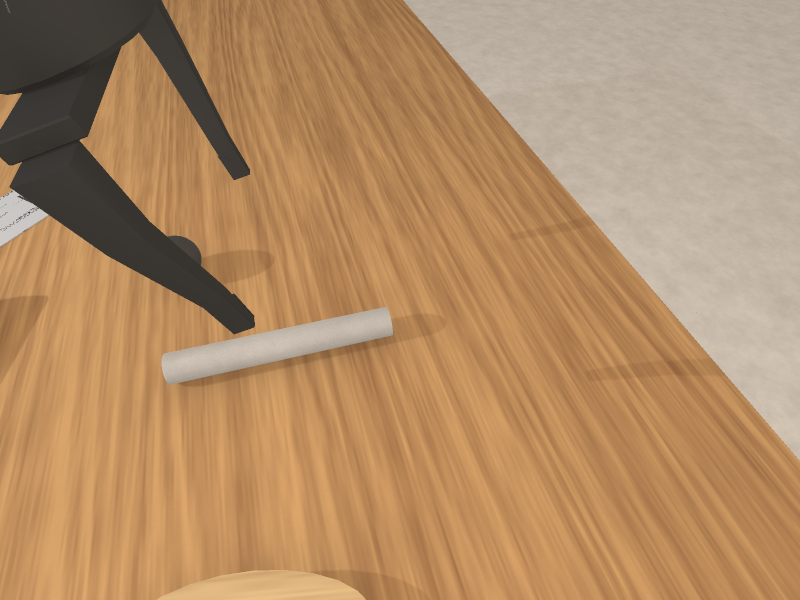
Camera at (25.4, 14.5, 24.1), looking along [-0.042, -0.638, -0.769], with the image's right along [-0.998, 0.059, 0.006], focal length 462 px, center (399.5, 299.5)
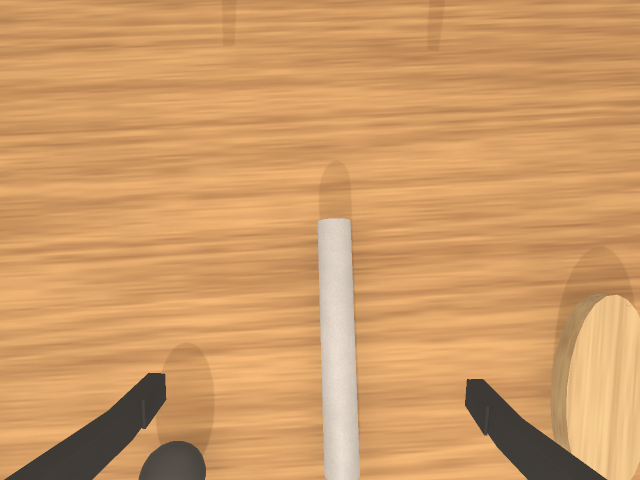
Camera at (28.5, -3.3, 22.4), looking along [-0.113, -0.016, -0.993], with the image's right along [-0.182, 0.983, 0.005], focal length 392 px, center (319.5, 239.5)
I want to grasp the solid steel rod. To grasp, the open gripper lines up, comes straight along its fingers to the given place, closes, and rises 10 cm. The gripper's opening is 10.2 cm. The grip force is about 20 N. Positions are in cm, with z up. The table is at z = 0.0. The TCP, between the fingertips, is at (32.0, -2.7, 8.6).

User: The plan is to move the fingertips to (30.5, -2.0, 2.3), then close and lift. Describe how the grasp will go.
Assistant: The fingers miss it, and close on air.

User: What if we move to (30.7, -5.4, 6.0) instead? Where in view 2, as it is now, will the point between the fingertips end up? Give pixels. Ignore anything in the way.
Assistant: (257, 328)

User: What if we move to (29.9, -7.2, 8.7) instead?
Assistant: (200, 305)

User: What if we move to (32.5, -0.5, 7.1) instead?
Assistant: (371, 404)

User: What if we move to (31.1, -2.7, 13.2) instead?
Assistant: (323, 404)

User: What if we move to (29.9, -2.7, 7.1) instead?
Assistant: (326, 322)

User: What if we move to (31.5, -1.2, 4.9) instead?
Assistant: (353, 361)

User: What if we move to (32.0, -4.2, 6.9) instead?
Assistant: (279, 370)
